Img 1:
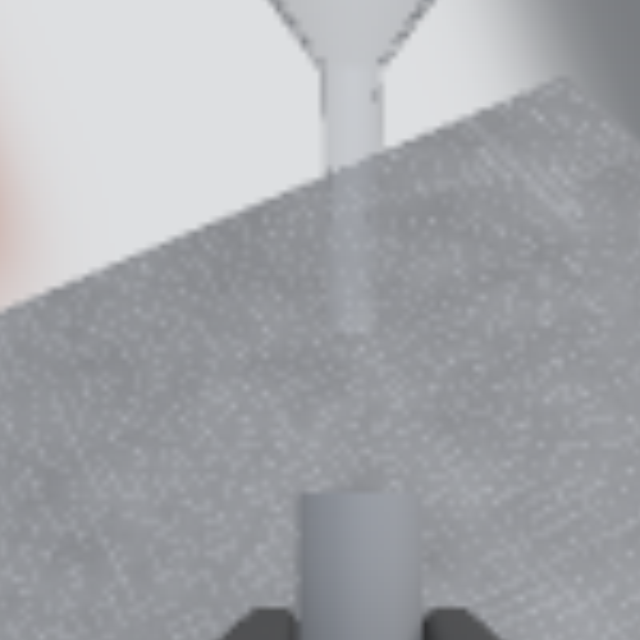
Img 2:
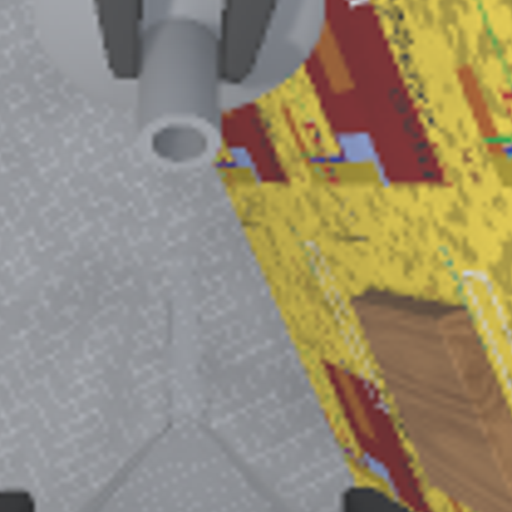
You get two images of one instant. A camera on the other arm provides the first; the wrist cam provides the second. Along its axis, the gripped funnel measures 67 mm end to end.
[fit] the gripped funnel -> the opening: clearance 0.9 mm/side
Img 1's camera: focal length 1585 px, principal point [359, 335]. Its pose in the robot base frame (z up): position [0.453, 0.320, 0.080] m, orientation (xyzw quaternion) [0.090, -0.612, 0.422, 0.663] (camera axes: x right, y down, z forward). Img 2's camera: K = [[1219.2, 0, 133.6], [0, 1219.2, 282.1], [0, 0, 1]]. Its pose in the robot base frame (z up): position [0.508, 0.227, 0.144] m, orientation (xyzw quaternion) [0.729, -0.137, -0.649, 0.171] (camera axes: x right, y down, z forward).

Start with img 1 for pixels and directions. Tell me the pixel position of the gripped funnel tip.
[350, 333]
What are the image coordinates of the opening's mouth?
[359, 494]
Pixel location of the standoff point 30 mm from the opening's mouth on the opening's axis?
[359, 196]
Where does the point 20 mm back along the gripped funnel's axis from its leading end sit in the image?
[350, 144]
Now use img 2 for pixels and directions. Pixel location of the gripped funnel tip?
[183, 268]
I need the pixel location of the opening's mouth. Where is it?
[179, 143]
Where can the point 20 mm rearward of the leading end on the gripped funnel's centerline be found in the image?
[185, 380]
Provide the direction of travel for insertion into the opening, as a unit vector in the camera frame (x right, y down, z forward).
[0.02, -0.82, 0.57]
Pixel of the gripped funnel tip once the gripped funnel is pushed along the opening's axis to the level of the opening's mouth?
[182, 179]
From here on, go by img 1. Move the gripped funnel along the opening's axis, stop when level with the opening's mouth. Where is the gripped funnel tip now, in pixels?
[349, 495]
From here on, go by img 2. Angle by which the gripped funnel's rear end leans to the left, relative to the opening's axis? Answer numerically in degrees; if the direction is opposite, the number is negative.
0
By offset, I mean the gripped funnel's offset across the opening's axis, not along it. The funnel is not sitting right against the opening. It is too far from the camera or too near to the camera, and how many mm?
Too far from the camera, by 8.2 mm.
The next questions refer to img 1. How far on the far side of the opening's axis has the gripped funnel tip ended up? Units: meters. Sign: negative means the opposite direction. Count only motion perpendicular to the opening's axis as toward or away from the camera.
0.0082
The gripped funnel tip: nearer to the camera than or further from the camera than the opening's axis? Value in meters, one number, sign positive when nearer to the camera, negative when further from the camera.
-0.0082
